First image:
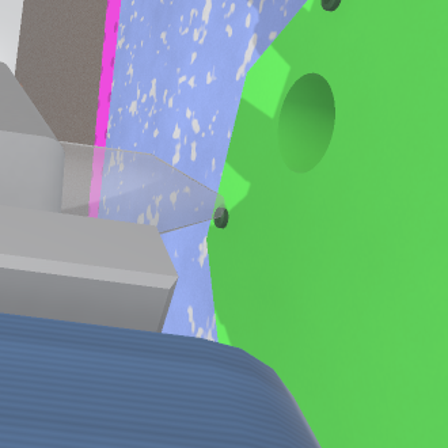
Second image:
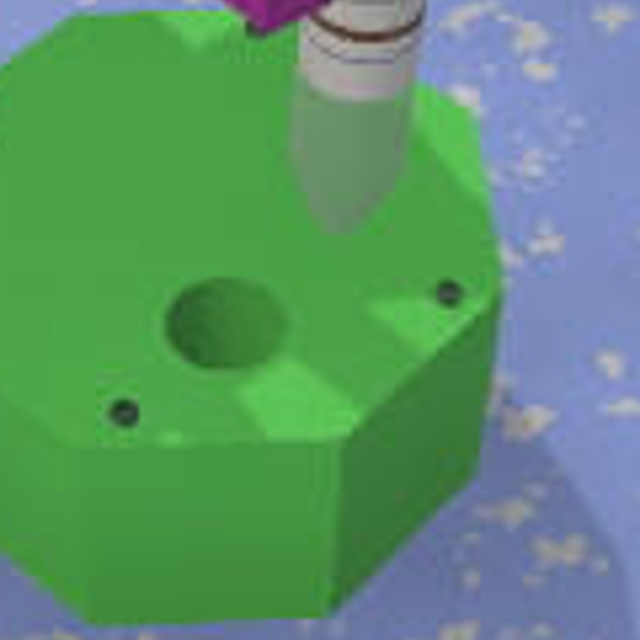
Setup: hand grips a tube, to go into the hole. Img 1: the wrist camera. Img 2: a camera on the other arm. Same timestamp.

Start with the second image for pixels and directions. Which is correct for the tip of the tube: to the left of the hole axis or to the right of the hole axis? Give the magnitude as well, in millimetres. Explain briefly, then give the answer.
Tip at (338, 227), hole at (225, 323)
Gap along the axis ≈ 9.3 mm
Pushed straight in, it lands at (335, 268)
Its miss has a component of 107.9 px to the right
Scale that way ≈ 6.54 px/mm
Offset = 107.9 / 6.54 = 16.5 mm
Answer: right, 16.5 mm
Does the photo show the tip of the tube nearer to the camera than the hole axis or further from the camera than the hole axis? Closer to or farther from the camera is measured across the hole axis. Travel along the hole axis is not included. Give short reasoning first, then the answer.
The second image: tip at (338, 227), hole at (225, 323)
The first image: tip at (220, 206), hole at (304, 122)
Let g be the gap along the axis, d the offset away from the second image's camera, and s the offset to the right in the second image
s ≈ 16.5 mm
In the second image it looks 14.4 mm out along the axis: 0.64 g + 0.77 d - 0.03 s = 14.4
In the first image it looks 12.1 mm out along the axis: 0.87 g - 0.26 d + 0.43 s = 12.1
Solving: g = 9.2 mm, d = 11.7 mm
Answer: further
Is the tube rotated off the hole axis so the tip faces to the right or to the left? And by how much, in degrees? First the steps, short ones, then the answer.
Tip at (338, 227)
30 mm back along its center line: (355, 83)
If it were straight, that would be at (346, 82)
The difference has a component of 8.2 px to the right
At about 7.14 px/mm, that's 8.2 / 7.14 = 1.1 mm
Its rear end leans asin(1.1 / 30) = 2° that way, so its tip points to the left
Answer: left, 2°
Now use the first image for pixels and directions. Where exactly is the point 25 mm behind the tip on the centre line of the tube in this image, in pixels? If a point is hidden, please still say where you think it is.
(93, 189)
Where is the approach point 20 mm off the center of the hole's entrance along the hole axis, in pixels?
(200, 106)
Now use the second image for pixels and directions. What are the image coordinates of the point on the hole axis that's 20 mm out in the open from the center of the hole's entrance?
(225, 234)
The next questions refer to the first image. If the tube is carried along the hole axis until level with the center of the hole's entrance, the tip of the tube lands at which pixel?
(266, 213)
